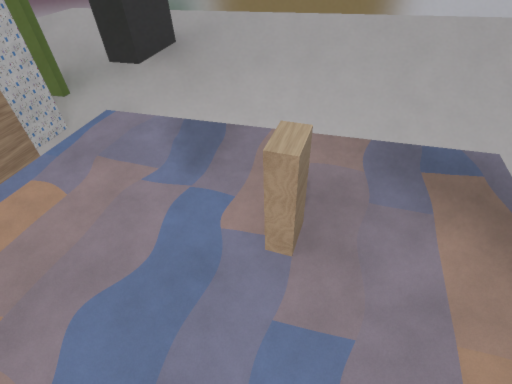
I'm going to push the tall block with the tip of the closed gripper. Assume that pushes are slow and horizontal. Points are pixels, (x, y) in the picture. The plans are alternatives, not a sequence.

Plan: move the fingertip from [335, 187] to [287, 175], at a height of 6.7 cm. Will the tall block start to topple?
Yes.

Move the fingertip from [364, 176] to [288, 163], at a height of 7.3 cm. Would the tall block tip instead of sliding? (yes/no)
yes
